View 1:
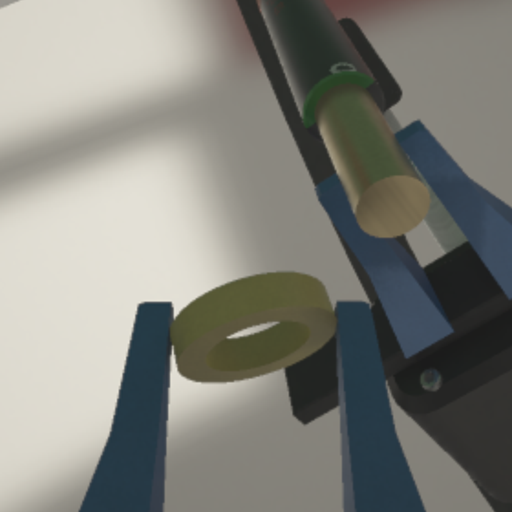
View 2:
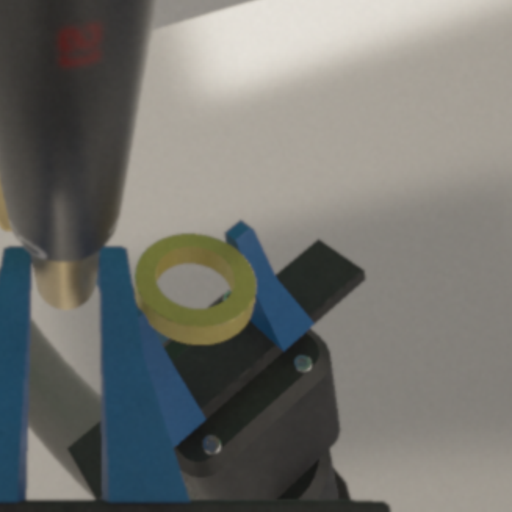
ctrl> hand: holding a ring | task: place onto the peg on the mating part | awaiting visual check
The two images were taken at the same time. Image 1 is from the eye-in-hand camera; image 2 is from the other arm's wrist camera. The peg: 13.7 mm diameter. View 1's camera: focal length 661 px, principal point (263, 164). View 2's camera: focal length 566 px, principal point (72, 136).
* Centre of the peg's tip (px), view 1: (393, 207)
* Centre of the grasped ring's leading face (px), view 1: (249, 313)
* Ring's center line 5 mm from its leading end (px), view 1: (256, 339)
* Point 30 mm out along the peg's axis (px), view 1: (455, 332)
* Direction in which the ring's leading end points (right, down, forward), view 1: [-0.27, -0.77, 0.58]
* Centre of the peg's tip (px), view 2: (66, 279)
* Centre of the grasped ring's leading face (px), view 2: (194, 276)
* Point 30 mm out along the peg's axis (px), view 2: (67, 314)
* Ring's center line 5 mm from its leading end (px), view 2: (193, 289)
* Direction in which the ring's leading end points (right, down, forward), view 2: [-0.08, -0.80, -0.59]
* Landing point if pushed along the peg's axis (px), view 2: (200, 265)
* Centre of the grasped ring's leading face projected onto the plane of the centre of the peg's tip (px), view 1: (244, 285)
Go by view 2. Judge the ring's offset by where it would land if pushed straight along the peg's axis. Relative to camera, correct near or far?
Near
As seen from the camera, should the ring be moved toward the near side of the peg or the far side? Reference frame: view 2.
near
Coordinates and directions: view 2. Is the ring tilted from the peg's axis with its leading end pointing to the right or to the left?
Left
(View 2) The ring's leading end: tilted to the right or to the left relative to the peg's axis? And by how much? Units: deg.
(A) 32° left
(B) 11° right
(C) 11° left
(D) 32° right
C
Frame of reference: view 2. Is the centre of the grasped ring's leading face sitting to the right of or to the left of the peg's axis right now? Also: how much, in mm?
Right, 28.4 mm
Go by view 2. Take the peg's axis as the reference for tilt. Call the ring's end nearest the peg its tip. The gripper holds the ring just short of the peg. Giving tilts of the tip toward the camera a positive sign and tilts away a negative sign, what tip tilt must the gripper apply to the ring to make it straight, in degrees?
+19°
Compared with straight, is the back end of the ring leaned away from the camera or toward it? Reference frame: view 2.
Toward the camera
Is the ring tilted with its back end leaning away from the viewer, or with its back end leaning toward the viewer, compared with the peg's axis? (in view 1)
Away
